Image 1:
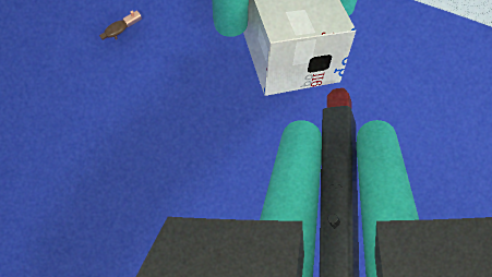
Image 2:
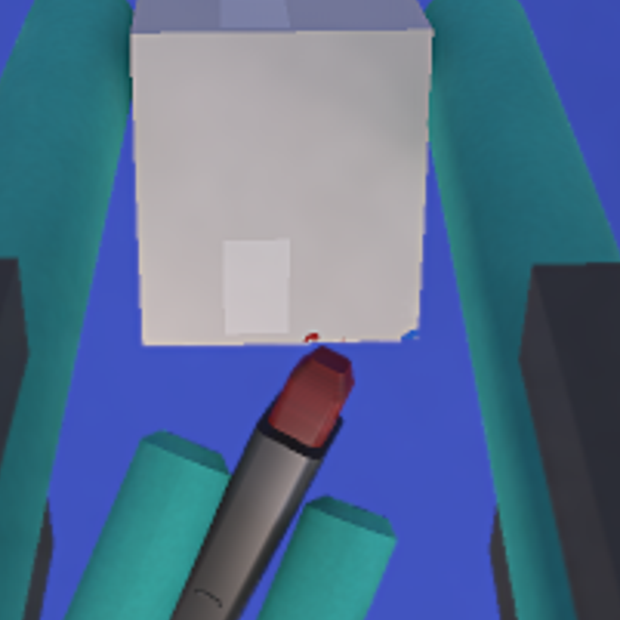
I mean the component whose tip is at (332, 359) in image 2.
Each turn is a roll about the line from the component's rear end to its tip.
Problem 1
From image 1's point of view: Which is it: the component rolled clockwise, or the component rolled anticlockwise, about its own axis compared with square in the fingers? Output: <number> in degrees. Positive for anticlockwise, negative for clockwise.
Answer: 11.1
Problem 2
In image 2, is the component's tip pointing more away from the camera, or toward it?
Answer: Toward
